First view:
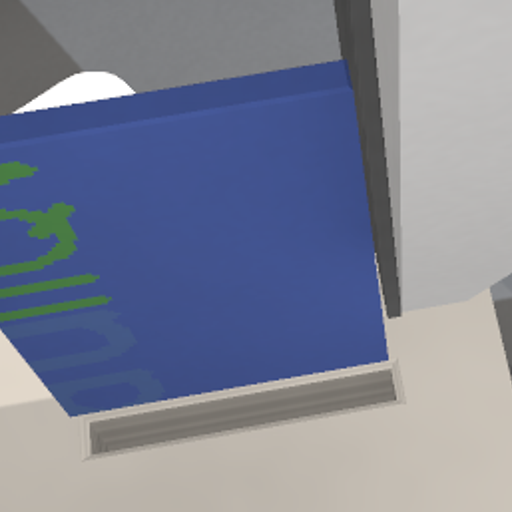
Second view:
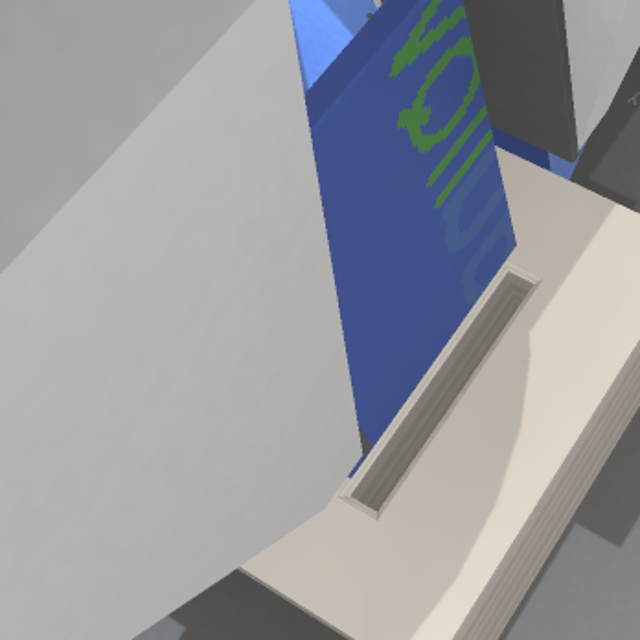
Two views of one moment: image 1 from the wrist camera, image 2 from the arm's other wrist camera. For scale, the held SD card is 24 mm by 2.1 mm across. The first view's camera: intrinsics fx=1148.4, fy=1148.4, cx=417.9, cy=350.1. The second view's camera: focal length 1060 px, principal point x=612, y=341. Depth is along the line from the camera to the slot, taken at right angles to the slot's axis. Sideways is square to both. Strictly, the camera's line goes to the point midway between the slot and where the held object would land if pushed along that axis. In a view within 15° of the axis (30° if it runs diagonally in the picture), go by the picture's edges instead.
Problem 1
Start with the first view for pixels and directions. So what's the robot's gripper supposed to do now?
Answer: It's lined up and straight, so push it straight in.
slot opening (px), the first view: x=241, y=408
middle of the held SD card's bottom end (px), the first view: x=229, y=377
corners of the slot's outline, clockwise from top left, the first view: x=86, y=419, x=390, y=365, x=396, y=396, x=88, y=452
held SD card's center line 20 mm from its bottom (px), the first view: x=168, y=237
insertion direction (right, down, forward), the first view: [0.03, 0.44, 0.90]
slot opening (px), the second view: x=444, y=382
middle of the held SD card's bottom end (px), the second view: x=428, y=351
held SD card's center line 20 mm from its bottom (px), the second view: x=369, y=219
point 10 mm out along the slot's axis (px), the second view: x=422, y=331
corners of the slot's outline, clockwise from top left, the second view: x=507, y=267, x=533, y=280, x=375, y=509, x=347, y=493
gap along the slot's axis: 6 mm
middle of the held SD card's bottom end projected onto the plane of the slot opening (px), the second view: x=441, y=382
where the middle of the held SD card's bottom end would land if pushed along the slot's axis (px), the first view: x=243, y=410
